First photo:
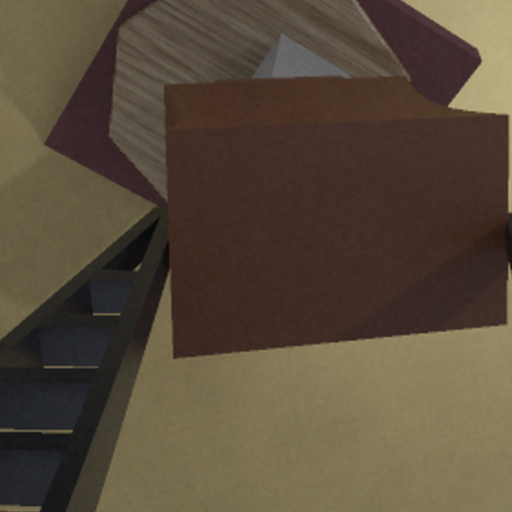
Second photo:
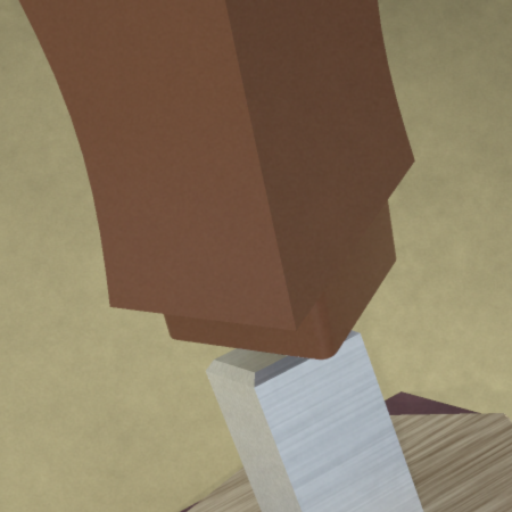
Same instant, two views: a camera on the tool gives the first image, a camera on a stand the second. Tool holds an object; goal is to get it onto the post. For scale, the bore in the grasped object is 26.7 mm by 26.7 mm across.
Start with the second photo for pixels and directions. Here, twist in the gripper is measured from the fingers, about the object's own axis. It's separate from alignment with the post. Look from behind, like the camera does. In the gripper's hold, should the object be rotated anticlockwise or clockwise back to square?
It should be rotated clockwise by 2 degrees.
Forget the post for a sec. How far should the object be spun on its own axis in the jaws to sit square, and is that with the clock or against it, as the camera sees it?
2 degrees with the clock
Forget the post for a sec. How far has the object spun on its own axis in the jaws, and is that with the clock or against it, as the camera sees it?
2 degrees against the clock
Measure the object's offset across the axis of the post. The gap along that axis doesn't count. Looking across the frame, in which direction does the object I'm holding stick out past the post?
To the right.
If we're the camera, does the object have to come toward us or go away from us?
away from us
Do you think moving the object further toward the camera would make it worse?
Yes
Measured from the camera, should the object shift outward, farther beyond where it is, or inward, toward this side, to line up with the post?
Outward
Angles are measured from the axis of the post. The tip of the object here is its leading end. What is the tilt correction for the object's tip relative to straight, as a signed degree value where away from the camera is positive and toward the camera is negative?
-20°
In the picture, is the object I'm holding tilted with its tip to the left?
Yes
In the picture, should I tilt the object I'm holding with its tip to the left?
No
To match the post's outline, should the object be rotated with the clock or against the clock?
with
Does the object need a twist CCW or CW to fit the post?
It needs a 32° twist CW.
